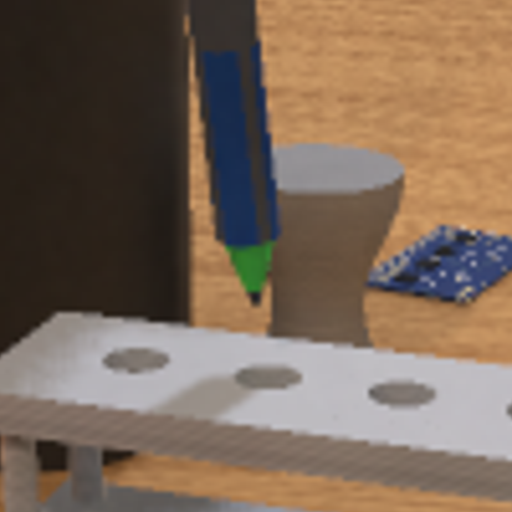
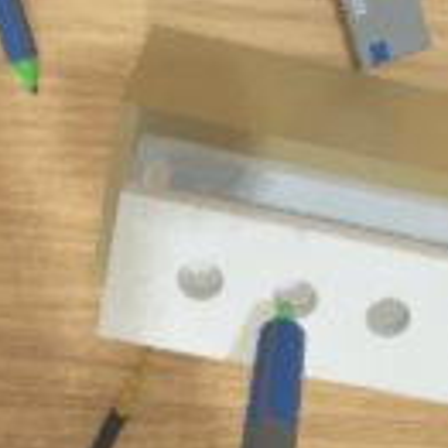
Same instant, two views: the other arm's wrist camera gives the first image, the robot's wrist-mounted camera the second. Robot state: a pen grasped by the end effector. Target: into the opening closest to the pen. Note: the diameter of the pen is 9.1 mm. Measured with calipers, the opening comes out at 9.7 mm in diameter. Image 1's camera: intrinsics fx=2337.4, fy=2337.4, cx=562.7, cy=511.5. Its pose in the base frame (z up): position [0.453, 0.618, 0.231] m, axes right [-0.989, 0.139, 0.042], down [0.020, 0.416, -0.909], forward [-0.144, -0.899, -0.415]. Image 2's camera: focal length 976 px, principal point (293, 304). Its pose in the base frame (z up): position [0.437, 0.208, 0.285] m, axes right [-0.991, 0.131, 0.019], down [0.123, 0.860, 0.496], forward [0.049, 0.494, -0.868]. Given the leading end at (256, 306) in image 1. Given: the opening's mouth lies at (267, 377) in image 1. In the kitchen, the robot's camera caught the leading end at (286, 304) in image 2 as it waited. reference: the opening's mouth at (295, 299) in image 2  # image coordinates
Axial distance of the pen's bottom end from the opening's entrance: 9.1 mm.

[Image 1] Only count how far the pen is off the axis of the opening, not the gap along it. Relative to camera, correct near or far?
Near
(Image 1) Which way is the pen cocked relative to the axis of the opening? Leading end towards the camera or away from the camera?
away
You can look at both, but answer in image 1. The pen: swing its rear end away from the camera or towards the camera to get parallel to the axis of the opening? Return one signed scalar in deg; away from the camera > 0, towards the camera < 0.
4
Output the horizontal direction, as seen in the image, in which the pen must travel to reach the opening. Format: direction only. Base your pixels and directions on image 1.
right
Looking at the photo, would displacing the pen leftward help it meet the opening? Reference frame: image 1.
No
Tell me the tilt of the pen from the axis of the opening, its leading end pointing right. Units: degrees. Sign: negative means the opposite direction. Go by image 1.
5
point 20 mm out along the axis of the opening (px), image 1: (266, 241)
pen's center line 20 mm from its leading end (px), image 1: (240, 173)
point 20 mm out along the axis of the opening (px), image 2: (297, 351)
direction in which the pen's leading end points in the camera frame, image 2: [0.07, -0.56, 0.82]
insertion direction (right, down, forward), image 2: [-0.02, -0.50, 0.87]
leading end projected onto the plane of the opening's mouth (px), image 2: (285, 282)
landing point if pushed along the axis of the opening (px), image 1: (257, 366)
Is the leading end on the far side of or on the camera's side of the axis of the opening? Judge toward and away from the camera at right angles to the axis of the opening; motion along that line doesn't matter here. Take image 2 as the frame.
camera's side
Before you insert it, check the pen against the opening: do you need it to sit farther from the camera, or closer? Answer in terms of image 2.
Farther
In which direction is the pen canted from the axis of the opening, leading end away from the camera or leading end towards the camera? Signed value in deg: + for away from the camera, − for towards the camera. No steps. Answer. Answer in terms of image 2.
-5
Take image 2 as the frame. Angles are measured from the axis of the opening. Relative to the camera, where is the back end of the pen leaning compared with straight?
Away from the camera
